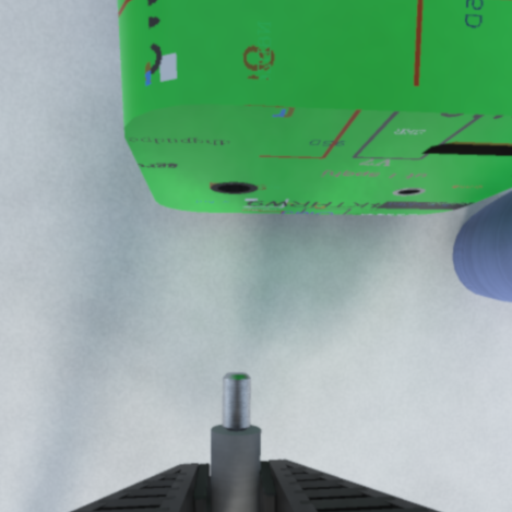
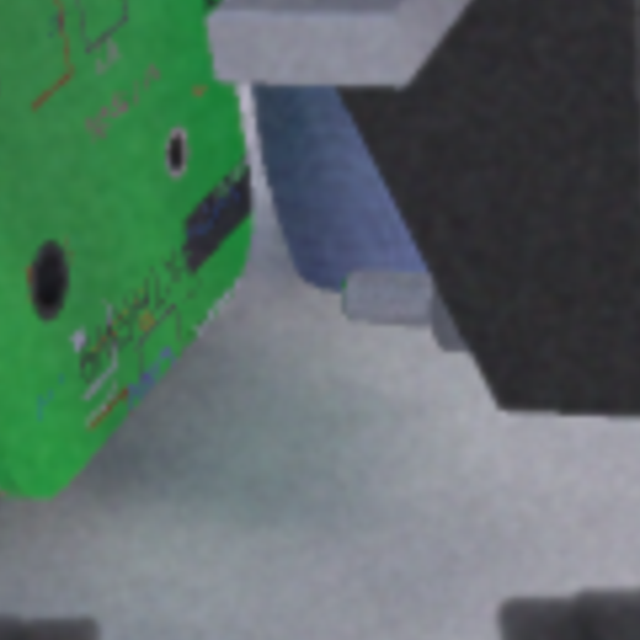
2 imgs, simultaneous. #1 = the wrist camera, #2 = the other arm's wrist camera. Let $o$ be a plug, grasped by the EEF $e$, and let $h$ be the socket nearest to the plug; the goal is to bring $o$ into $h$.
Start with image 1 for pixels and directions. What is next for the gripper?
It's lined up and straight, so guide it straight in.
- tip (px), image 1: (237, 373)
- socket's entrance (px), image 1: (234, 188)
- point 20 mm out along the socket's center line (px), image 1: (235, 301)
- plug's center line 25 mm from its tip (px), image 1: (235, 496)
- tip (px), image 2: (347, 295)
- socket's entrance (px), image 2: (49, 280)
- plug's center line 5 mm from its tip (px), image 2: (393, 298)
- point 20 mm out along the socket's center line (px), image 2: (225, 290)
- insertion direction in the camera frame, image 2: [-0.94, -0.03, 0.34]
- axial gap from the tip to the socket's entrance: 33 mm
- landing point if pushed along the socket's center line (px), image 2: (49, 279)
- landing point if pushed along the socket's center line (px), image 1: (234, 187)
